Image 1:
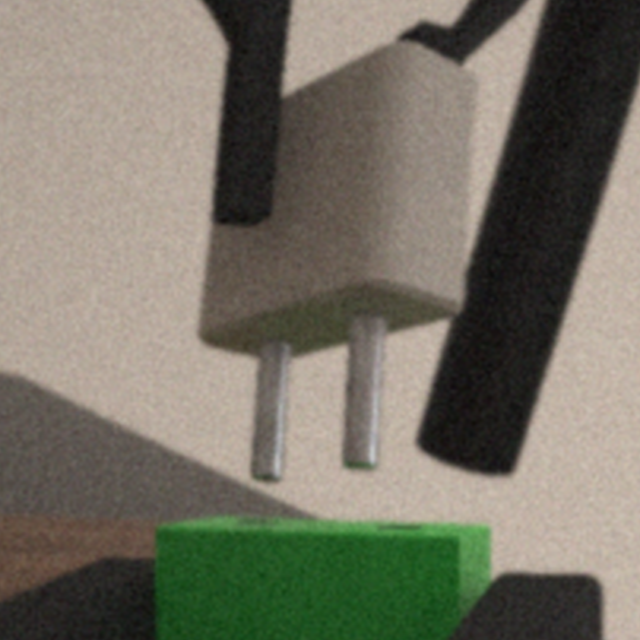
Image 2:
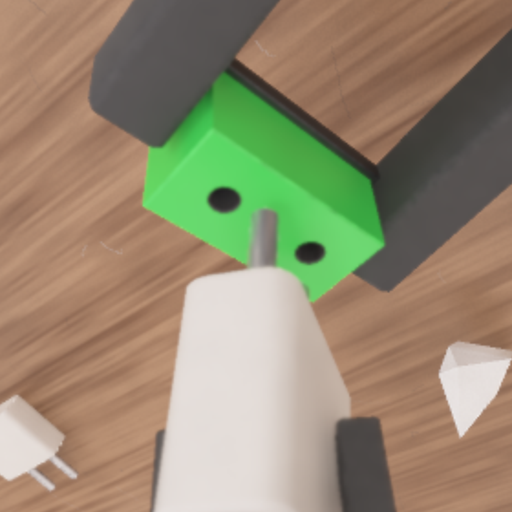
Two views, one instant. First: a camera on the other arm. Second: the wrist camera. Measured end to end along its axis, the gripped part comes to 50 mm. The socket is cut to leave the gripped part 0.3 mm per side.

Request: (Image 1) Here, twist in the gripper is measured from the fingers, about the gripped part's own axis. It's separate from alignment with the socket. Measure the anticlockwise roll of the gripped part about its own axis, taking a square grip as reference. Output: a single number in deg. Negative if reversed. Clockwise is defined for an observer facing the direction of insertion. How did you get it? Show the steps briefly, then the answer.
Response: Across its tip, its midline runs from (297, 473) to (323, 477)
Square in the fingers, that would run from (294, 473) to (326, 477)
So it's rolled about 16° anticlockwise
Answer: 16
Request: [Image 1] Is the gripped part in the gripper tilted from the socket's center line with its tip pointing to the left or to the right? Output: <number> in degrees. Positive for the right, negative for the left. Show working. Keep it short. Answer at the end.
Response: Tip at (310, 475)
30 mm back along its center line: (327, 241)
If it were straight, that would be at (319, 230)
The difference has a component of 9.2 px to the right
At about 7.87 px/mm, that's 9.2 / 7.87 = 1.2 mm
Its back end leans asin(1.2 / 30) = 2° that way, so its tip points to the left
Answer: -2
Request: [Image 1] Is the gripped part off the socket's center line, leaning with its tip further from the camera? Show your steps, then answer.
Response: If it were straight, the gripped part would be seen about 88° from end-on
It's seen about 98° from end-on
Its back end leans 98 - 88 = 10° further from the camera, so its tip points nearer to the camera
Answer: No
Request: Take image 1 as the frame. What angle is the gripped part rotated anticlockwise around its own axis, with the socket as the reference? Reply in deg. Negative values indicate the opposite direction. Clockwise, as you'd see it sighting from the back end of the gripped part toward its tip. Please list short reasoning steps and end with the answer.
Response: Across its tip, its midline runs from (297, 473) to (323, 477)
Matched to the socket, that would run from (304, 472) to (316, 477)
So it's rolled about 33° clockwise
Answer: -33
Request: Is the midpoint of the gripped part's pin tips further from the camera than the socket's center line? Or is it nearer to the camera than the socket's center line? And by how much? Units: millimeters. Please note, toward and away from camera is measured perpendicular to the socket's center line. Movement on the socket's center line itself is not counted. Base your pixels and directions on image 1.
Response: Nearer, 0.3 mm
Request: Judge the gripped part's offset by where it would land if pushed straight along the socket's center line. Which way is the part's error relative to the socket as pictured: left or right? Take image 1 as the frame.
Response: Left
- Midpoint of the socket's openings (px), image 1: (326, 525)
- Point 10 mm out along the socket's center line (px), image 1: (326, 443)
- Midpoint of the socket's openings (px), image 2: (269, 227)
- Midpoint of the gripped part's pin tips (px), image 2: (282, 253)
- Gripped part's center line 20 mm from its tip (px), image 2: (277, 358)
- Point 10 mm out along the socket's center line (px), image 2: (272, 268)
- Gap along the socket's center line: 6.1 mm
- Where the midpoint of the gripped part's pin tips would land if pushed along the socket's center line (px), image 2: (280, 229)
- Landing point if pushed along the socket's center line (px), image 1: (310, 525)
